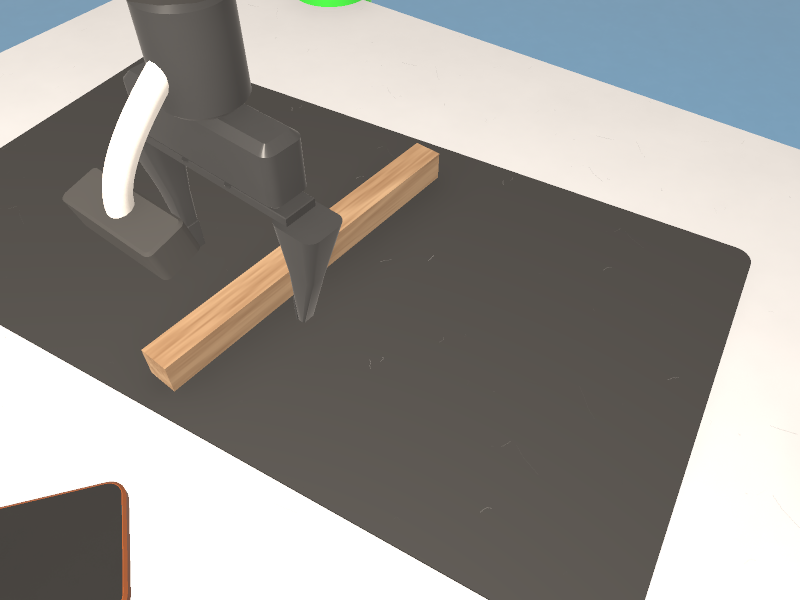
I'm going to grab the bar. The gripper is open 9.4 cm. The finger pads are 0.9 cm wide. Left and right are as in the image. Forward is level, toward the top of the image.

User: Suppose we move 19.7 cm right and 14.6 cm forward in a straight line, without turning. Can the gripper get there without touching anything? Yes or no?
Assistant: Yes
